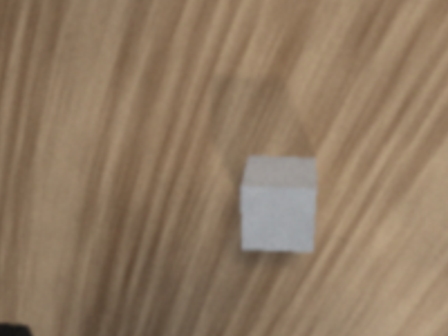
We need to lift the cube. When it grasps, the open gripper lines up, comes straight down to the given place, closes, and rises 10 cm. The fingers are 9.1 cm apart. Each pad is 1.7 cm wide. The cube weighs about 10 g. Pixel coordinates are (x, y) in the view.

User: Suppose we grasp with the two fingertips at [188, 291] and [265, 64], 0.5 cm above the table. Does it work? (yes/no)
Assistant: no
